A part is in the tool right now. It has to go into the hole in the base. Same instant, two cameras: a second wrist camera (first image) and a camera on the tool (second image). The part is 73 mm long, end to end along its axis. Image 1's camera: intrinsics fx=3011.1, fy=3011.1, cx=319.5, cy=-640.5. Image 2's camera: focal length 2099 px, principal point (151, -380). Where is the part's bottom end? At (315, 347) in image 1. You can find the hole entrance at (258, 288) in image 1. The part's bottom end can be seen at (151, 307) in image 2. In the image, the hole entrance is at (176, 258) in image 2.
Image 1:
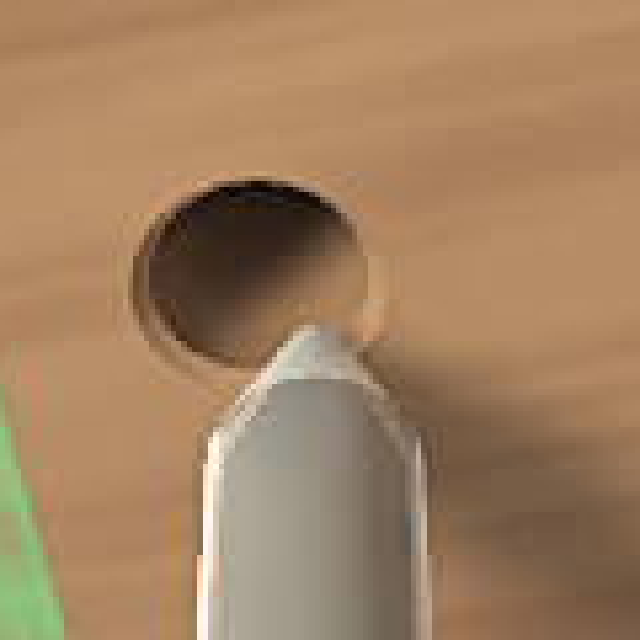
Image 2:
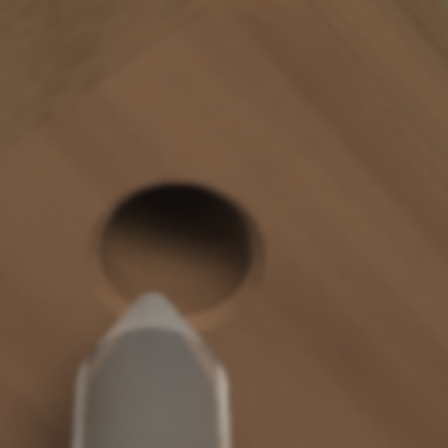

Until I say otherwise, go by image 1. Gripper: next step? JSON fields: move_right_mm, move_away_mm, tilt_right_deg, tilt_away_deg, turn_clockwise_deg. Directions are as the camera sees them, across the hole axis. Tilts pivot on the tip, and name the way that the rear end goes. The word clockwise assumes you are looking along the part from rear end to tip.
{"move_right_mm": -2.3, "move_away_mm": -2.6, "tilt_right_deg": 0, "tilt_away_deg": 0, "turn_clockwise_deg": 0}
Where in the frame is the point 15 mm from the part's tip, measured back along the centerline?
(314, 610)
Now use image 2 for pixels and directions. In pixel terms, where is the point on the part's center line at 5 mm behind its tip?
(151, 363)
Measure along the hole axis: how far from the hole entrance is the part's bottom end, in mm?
0.2 mm
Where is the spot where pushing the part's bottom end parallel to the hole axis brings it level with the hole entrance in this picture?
(151, 306)
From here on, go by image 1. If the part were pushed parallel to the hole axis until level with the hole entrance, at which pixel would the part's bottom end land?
(315, 345)
